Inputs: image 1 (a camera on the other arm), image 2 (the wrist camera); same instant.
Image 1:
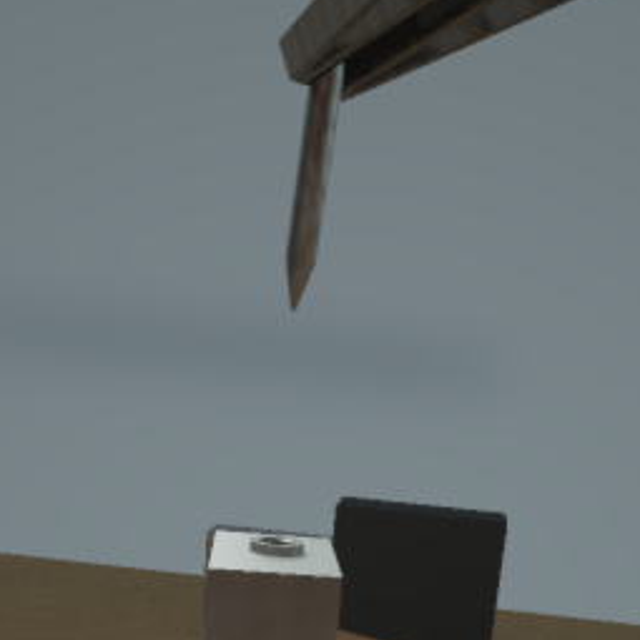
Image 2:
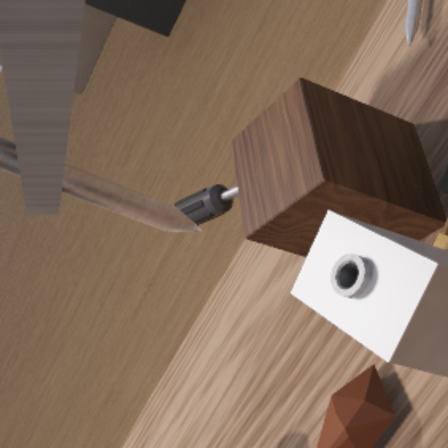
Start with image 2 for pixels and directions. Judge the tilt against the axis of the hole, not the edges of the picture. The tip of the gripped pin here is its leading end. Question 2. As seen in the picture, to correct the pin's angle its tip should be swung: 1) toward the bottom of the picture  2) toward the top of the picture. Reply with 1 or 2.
2
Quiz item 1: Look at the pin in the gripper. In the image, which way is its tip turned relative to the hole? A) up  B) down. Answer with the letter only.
B
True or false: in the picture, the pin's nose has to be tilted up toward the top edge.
True
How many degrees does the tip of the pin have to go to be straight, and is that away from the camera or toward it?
4°, toward the camera
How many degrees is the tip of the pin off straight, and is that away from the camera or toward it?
4°, away from the camera
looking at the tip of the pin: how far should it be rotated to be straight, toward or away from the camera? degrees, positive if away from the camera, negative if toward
-4°
